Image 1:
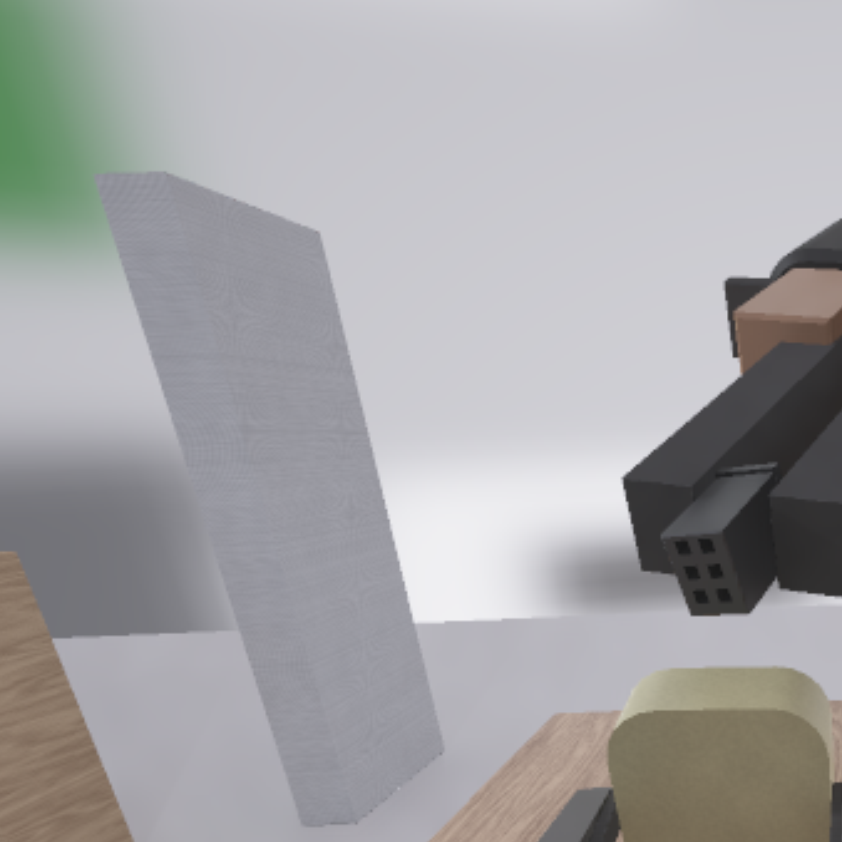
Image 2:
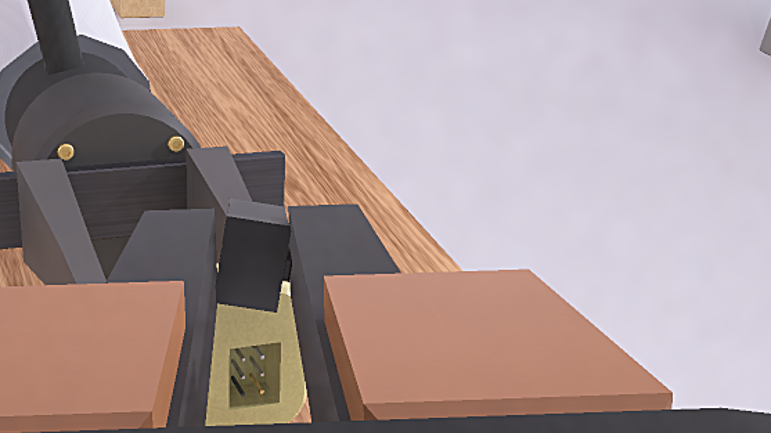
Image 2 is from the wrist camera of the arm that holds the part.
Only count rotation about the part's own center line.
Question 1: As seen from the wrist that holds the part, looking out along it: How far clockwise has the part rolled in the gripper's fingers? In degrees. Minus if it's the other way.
11
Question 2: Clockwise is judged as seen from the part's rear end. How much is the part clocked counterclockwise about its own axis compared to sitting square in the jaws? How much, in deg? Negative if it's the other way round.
-11
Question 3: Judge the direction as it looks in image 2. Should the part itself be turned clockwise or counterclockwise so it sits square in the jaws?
Counterclockwise
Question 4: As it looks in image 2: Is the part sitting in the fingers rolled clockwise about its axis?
Yes
